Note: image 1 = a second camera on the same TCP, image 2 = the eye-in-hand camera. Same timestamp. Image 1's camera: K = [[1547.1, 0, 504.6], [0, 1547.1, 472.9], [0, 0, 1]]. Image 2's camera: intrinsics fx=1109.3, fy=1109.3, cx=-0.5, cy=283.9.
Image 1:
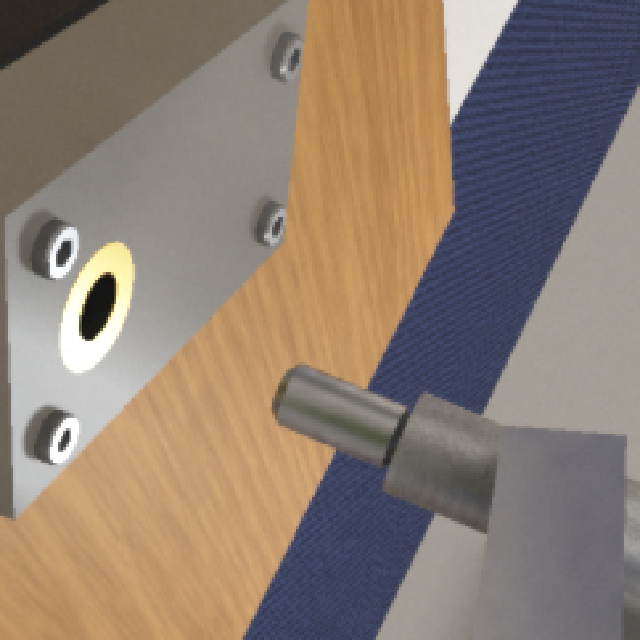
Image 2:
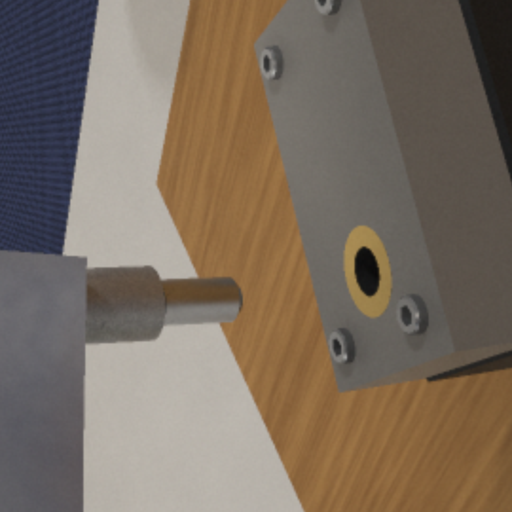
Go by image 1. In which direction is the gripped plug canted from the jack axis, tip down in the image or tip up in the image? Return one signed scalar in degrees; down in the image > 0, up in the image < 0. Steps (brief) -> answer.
Tip at (281, 389)
30 mm back along its center line: (617, 531)
If it were straight, that would be at (622, 518)
The difference has a component of 14.1 px down in the image
At about 12.36 px/mm, that's 14.1 / 12.36 = 1.1 mm
Its tail end leans asin(1.1 / 30) = 2° that way, so its tip points up in the image
Answer: -2
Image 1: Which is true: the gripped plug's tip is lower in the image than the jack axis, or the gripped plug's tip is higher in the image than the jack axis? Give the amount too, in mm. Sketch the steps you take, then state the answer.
Tip at (281, 389), jack at (97, 307)
Gap along the axis ≈ 17.7 mm
Pushed straight in, it lands at (91, 318)
Its miss has a component of 12.5 px down in the image
Scale that way ≈ 11.86 px/mm
Offset = 12.5 / 11.86 = 1.1 mm
Answer: 1.1 mm lower
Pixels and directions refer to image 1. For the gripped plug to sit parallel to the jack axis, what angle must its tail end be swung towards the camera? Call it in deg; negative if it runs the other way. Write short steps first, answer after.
If it were straight, the gripped plug would be seen about 73° from end-on
It's seen about 80° from end-on
Its tail end leans 80 - 73 = 7° farther from the camera, so its tip points closer to the camera
Answer: 7
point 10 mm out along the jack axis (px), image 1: (204, 347)
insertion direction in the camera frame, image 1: [-0.93, -0.35, 0.15]
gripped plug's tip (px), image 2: (235, 299)
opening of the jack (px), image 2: (367, 271)
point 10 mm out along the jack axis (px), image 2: (291, 282)
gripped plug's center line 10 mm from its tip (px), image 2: (158, 302)
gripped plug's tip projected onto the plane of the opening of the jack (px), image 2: (370, 278)
